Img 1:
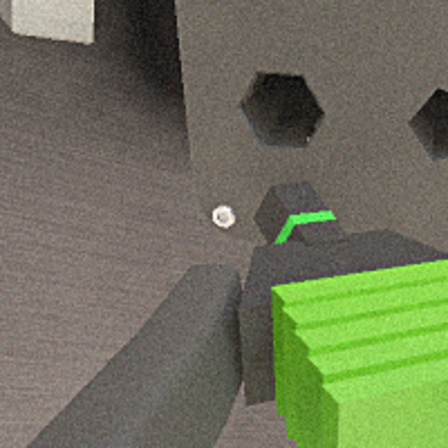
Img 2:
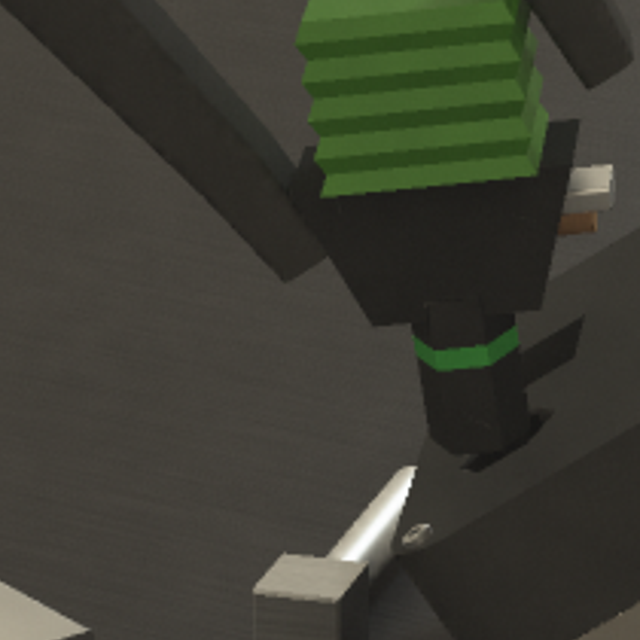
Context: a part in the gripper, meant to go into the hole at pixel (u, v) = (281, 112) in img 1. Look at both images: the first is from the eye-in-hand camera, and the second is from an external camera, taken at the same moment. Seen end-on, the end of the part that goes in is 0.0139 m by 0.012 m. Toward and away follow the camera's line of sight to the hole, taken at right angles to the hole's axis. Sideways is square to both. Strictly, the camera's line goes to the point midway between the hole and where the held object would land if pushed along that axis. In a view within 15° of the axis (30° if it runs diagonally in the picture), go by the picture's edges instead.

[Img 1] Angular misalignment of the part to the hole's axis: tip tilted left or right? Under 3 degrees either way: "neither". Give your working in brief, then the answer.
Tip at x=289, y=211
50 mm back along its center line: x=392, y=373
If it were straight, that would be at x=221, y=363
The difference has a component of 156.6 px right
At about 7.46 px/mm, that's 156.6 / 7.46 = 21.0 mm
Its tail end leans asin(21.0 / 50) = 25° that way, so its tip points left
So: left
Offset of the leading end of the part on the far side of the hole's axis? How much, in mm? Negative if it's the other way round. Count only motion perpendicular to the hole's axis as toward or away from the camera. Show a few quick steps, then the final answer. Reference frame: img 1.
Img 1: tip at x=289, y=211, hole at x=281, y=112
Img 2: tip at x=481, y=435, hole at x=507, y=439
Let g be the gap along the axis, d the offset away from img 1's camera, and s the offset to the right in img 1
s ≈ 9.5 mm
In img 1 it looks 14.0 mm out along the axis: 0.33 g + 0.94 d - 0.09 s = 14.0
In img 2 it looks 2.5 mm out along the axis: 0.97 g - 0.18 d - 0.18 s = 2.5
Solving: g = 6.8 mm, d = 13.4 mm
So: +13.4
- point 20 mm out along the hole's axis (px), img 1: x=258, y=147
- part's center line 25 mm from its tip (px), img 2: x=454, y=265
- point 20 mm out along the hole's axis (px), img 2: x=427, y=325
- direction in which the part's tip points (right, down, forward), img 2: [0.10, 0.92, 0.37]
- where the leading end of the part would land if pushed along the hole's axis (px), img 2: x=509, y=475
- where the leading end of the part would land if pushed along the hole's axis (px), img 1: x=295, y=197
